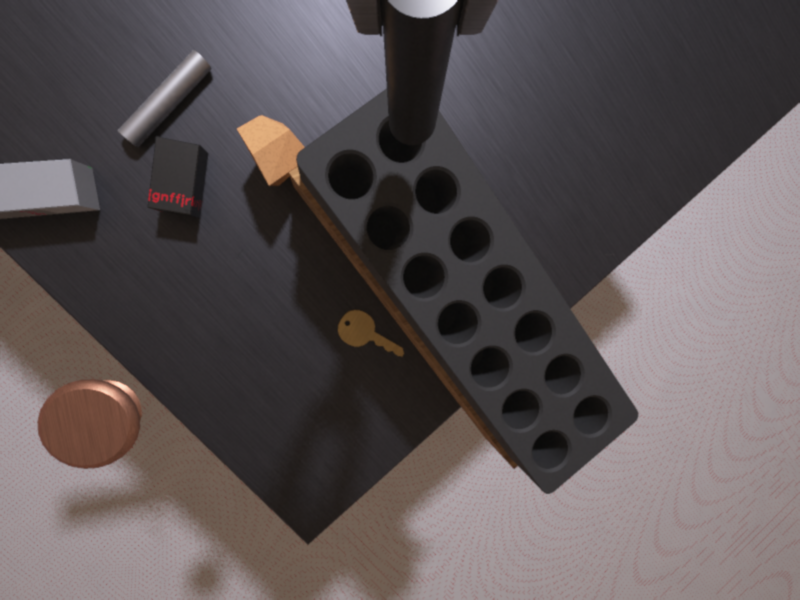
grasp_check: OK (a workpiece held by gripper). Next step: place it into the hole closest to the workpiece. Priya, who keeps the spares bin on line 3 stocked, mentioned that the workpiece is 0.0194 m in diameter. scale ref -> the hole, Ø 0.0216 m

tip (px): (412, 121)
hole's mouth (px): (401, 139)
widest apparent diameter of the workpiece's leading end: 47 px
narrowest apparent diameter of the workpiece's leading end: 47 px
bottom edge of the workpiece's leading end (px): (412, 145)
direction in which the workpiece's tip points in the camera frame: [0.00, 0.00, 1.00]
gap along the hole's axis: 32 mm
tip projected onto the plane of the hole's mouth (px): (398, 141)

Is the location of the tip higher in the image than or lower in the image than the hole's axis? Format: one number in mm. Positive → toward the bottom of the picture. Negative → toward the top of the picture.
1

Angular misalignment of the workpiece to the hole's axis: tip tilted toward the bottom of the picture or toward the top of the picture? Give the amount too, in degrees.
down, 6°

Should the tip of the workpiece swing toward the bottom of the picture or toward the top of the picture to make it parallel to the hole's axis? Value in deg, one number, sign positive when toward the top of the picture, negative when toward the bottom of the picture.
6

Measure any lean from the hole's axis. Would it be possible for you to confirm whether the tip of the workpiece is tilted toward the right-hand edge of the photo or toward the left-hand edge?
It is tilted toward the right-hand edge.
